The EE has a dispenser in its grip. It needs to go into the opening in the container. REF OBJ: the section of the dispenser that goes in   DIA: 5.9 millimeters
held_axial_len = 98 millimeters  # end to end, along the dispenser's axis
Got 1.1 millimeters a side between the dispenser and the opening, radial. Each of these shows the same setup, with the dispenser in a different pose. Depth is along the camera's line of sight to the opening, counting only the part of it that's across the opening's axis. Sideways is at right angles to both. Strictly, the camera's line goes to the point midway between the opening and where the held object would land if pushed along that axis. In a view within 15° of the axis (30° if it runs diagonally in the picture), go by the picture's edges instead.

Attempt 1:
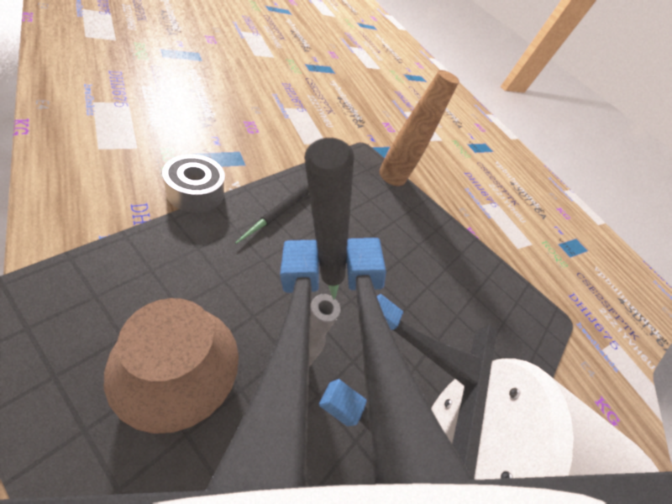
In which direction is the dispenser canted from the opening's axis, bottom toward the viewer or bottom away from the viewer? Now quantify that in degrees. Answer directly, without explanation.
away, 20 degrees
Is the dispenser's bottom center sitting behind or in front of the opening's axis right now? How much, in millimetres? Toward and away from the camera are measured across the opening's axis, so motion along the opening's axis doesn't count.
in front, 0.8 mm
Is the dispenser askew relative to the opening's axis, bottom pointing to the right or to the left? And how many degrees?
right, 8 degrees
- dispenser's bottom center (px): (333, 298)
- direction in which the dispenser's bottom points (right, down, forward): [0.00, 0.39, 0.92]

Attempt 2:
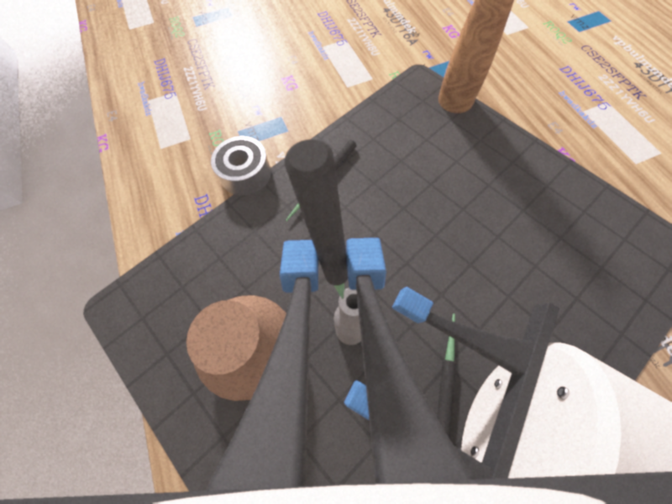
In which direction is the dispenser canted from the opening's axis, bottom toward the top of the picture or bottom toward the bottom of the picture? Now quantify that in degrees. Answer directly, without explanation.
0 degrees
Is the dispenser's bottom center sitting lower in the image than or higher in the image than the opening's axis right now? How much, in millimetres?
lower, 1.1 mm
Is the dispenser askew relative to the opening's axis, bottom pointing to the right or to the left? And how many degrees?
right, 3 degrees
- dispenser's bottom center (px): (342, 297)
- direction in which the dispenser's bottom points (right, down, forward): [0.08, 0.39, 0.92]

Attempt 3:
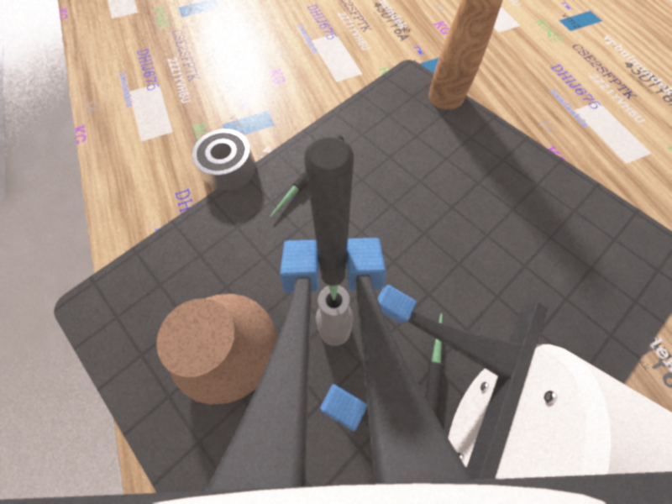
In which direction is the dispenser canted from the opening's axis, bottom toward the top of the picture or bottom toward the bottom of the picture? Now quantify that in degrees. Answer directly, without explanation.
0 degrees
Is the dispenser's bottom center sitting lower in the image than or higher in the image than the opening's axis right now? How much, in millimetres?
0.0 mm
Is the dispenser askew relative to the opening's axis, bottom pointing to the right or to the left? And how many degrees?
0 degrees
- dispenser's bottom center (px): (333, 298)
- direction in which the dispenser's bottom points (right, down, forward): [0.00, 0.39, 0.92]

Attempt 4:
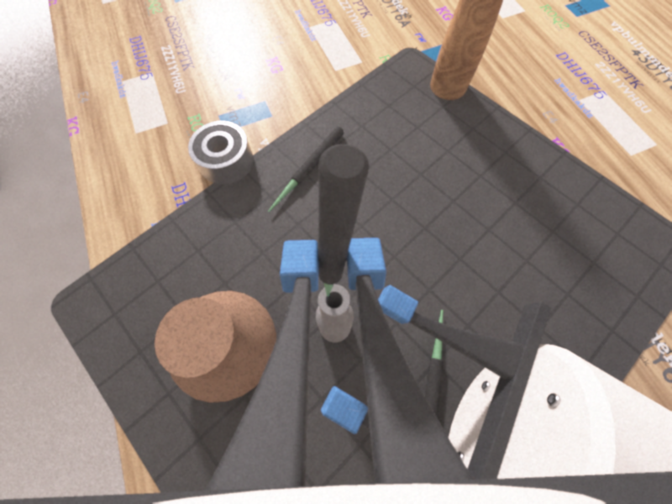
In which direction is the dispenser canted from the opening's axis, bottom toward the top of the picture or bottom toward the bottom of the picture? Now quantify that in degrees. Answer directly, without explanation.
0 degrees
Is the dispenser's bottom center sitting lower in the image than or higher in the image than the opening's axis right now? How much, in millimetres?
higher, 2.2 mm
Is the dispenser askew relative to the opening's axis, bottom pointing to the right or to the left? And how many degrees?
left, 3 degrees
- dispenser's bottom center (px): (327, 295)
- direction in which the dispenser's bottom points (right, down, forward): [-0.05, 0.36, 0.93]

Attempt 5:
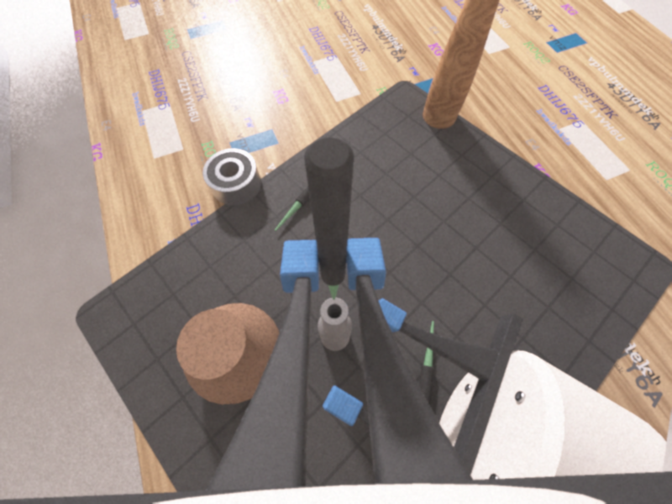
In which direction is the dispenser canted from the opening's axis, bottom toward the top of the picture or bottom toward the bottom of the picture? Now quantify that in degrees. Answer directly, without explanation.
0 degrees
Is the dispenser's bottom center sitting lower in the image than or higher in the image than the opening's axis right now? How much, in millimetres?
higher, 0.3 mm
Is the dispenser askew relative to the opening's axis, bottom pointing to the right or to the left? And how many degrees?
0 degrees
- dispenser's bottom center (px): (333, 298)
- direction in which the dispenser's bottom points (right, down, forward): [0.00, 0.39, 0.92]

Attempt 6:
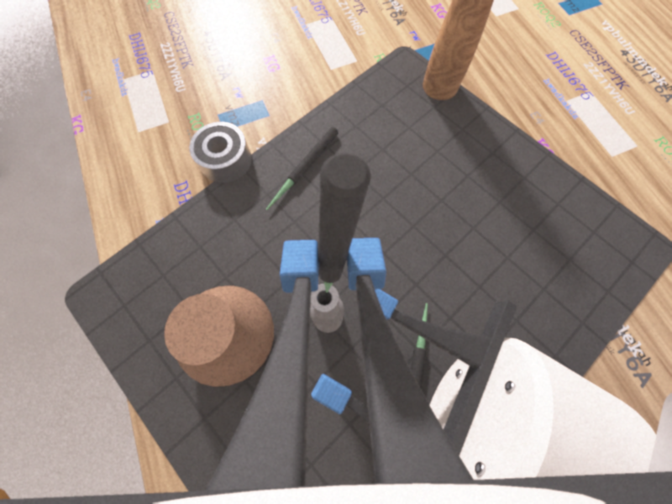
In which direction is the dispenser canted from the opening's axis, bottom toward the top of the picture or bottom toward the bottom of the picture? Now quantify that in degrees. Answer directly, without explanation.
0 degrees
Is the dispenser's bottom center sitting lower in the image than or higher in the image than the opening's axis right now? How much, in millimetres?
higher, 0.1 mm
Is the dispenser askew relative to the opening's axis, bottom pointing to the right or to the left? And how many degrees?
left, 3 degrees
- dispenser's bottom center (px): (327, 290)
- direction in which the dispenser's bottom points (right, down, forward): [-0.06, 0.32, 0.94]

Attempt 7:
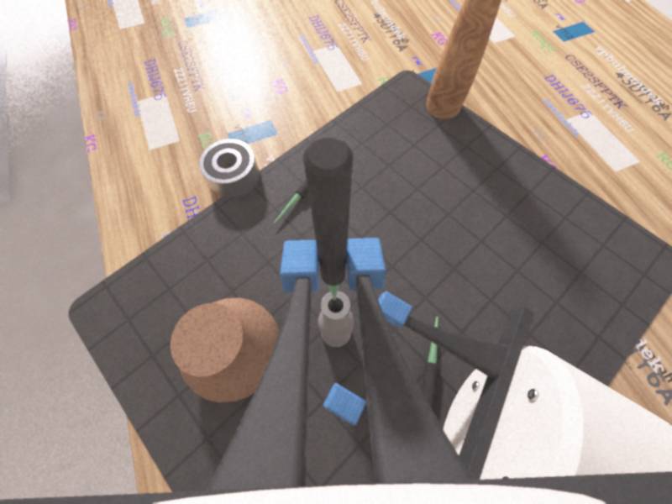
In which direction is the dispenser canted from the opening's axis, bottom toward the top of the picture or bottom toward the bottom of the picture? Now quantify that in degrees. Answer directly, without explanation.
0 degrees
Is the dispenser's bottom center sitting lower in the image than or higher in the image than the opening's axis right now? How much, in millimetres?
lower, 0.6 mm
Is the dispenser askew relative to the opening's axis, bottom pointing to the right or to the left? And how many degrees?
0 degrees
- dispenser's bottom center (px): (334, 298)
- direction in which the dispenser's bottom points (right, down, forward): [0.01, 0.39, 0.92]

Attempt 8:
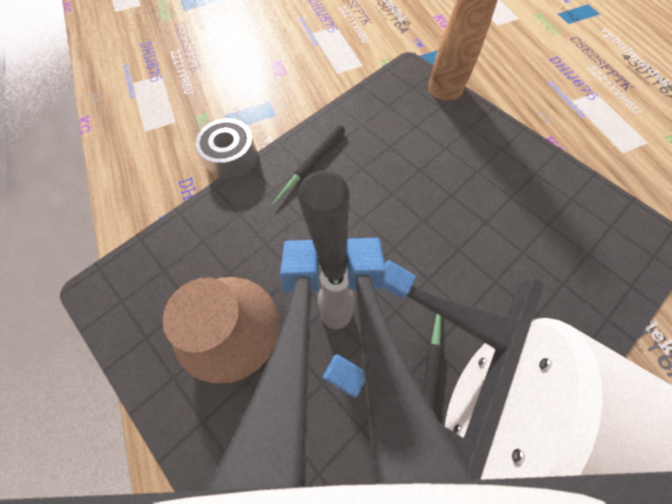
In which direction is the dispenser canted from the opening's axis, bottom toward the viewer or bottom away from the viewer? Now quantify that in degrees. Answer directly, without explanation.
away, 9 degrees
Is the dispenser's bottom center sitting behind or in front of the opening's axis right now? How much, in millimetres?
in front, 3.8 mm
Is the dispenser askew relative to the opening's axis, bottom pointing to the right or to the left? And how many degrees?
right, 1 degree
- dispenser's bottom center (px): (336, 282)
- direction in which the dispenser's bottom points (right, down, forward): [0.02, 0.25, 0.97]
